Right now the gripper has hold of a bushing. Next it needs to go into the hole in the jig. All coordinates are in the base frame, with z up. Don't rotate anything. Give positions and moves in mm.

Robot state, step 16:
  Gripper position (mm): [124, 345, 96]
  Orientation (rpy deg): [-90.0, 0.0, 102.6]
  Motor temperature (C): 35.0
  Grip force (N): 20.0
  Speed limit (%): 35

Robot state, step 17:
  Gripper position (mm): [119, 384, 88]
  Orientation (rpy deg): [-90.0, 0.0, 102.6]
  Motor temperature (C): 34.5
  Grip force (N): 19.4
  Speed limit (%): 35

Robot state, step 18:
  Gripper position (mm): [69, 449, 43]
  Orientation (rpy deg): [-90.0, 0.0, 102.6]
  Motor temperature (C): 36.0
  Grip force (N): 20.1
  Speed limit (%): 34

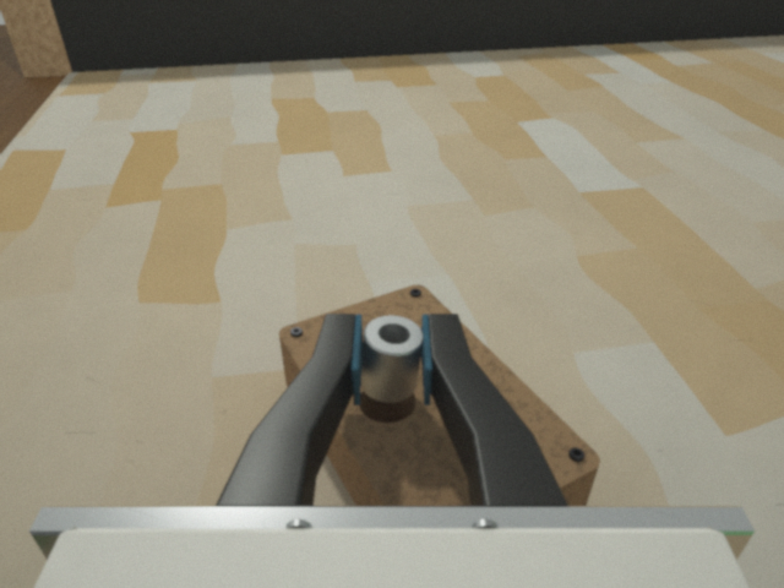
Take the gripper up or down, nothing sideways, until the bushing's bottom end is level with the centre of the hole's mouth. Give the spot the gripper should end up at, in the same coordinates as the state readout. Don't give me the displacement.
[69, 449, 36]
